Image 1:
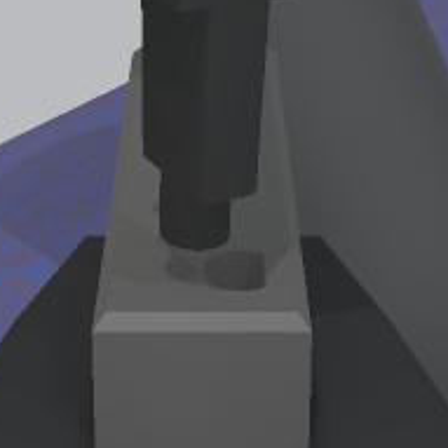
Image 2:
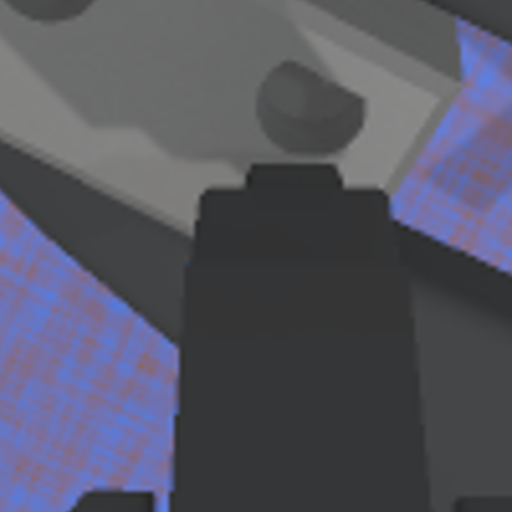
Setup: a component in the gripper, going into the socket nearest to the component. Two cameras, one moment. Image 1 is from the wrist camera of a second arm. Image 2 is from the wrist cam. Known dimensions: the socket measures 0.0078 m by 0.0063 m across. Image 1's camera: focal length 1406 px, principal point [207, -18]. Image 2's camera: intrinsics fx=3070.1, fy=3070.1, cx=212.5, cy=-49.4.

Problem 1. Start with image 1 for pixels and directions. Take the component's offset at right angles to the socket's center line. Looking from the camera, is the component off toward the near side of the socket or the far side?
Near side

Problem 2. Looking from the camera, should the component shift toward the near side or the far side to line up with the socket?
Far side

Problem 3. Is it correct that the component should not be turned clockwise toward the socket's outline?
No
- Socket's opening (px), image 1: [240, 270]
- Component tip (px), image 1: [195, 233]
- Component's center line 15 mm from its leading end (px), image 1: [200, 85]
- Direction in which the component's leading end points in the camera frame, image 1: [-0.03, 0.95, 0.30]
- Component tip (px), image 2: [293, 188]
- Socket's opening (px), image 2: [311, 106]
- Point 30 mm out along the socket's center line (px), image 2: [311, 305]
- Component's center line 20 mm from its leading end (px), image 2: [295, 316]
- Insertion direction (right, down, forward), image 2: [0.03, -0.36, 0.93]
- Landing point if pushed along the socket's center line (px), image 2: [294, 161]
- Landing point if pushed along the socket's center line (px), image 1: [195, 275]
